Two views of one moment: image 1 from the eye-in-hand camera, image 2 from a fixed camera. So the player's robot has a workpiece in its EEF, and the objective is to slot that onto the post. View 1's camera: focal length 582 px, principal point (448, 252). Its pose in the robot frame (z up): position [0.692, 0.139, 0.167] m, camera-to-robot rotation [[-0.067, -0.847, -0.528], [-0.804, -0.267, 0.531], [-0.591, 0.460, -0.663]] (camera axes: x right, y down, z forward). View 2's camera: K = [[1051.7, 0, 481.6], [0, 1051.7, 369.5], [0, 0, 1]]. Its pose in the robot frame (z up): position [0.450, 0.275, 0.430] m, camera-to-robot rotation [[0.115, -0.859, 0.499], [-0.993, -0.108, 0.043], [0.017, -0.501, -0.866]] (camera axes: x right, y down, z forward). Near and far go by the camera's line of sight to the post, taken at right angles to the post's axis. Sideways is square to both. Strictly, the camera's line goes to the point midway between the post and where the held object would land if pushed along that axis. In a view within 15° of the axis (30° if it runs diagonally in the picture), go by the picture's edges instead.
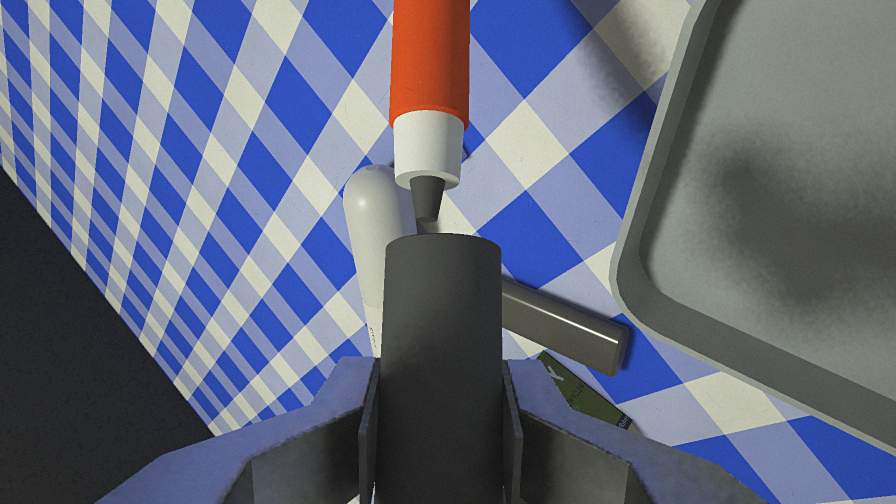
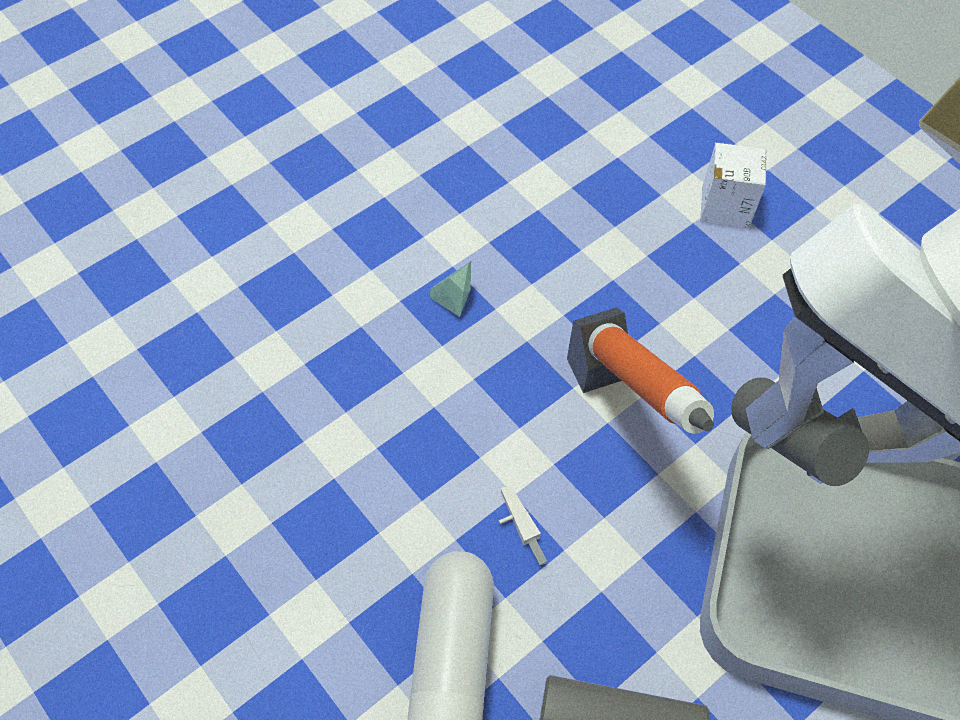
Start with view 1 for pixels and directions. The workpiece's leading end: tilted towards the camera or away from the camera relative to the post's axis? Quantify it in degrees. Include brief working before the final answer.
If it were straight, the workpiece would be seen about 77° from end-on
It's seen about 74° from end-on
Its back end leans 77 - 74 = 3° towards the camera, so its leading end points away from the camera
Answer: 3° away
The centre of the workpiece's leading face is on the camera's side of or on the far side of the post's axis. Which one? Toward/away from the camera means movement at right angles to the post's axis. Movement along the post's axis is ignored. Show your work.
View 1: leading end at (443, 249), post at (426, 219)
View 2: leading end at (755, 403), post at (708, 425)
Let g be the gap along the axis, d the offset away from view 1's camera, and s the offset to the right in view 1
s ≈ 3.4 mm
In view 1 it looks 5.0 mm out along the axis: 0.96 g + 0.27 d = 5.0
In view 2 it looks -16.7 mm across the axis (down is positive): 1.0 d - 0.09 s = -16.7
Solving: g = 9.8 mm, d = -16.4 mm
Answer: Camera's side
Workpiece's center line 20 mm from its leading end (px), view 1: (441, 366)
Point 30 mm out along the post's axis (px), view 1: (422, 368)
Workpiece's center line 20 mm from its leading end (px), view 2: (787, 423)
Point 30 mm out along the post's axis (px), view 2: (750, 460)
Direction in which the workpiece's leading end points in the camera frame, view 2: [-0.31, -0.31, 0.90]
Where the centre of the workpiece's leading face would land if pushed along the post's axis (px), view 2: (741, 393)
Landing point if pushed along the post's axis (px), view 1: (444, 195)
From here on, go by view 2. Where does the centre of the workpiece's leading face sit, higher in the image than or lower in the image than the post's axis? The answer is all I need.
Higher
